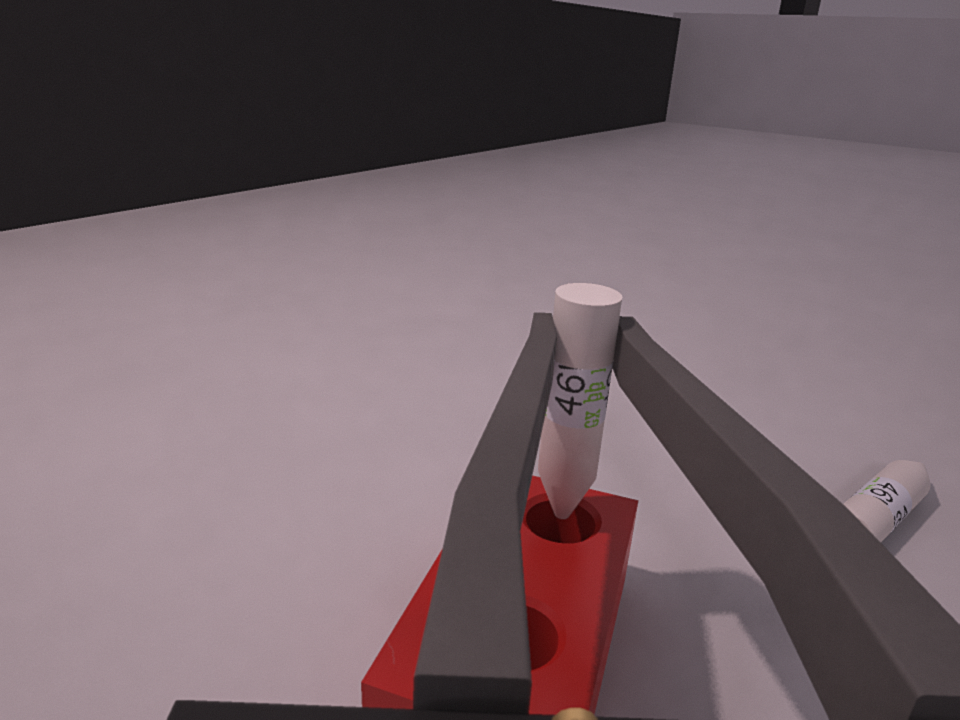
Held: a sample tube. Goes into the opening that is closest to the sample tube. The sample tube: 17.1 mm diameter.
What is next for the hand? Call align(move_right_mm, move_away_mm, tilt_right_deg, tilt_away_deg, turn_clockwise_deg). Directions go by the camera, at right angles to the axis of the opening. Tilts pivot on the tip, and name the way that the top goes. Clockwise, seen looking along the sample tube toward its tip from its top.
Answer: align(-0.2, -0.9, 0, 0, 0)
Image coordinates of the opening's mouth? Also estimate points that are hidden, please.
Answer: (561, 516)
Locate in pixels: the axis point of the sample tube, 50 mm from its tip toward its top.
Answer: (580, 364)
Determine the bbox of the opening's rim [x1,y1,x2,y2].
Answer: [526, 495, 595, 539]
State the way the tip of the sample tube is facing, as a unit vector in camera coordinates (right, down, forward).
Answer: [-0.05, 0.91, 0.42]
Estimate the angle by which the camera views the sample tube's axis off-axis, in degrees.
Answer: 53 degrees
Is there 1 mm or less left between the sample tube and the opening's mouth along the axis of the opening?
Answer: Yes
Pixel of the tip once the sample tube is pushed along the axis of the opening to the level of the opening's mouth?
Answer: (561, 514)
